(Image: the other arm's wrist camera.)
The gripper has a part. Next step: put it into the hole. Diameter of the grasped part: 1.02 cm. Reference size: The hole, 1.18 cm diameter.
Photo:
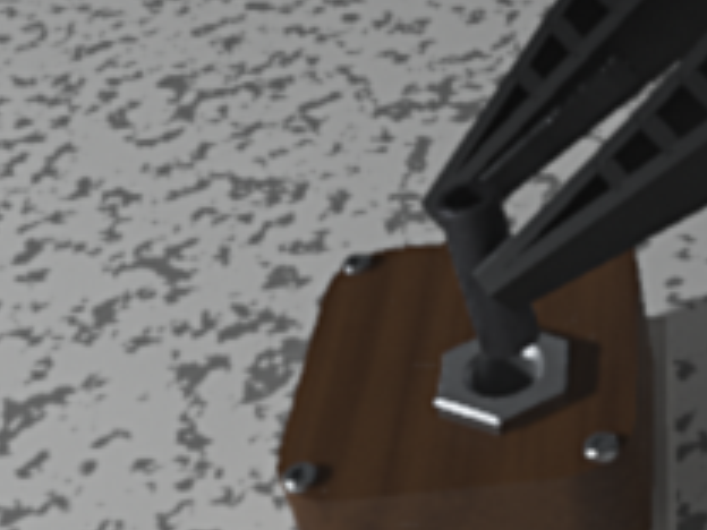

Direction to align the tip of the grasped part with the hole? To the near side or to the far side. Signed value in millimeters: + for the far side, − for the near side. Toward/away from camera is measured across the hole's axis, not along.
+7
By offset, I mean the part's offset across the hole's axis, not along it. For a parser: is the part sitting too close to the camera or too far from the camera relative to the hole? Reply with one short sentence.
It is too close to the camera.
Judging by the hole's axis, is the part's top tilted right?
no
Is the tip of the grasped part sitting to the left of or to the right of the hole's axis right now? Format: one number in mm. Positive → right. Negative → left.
+2
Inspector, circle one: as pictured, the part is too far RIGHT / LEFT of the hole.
Right
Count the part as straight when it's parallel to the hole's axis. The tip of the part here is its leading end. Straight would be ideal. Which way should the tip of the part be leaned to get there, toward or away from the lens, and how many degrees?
Away from the lens, 4.9°
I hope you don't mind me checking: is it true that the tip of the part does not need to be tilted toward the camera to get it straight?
Yes
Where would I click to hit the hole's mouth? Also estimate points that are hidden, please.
[503, 369]
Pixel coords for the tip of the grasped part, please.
[510, 339]
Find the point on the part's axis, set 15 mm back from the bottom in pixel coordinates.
[488, 266]
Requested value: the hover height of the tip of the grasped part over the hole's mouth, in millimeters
13
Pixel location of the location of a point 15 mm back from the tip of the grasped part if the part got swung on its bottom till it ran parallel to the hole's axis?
[495, 269]
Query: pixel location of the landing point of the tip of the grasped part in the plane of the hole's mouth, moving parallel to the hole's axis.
[522, 394]
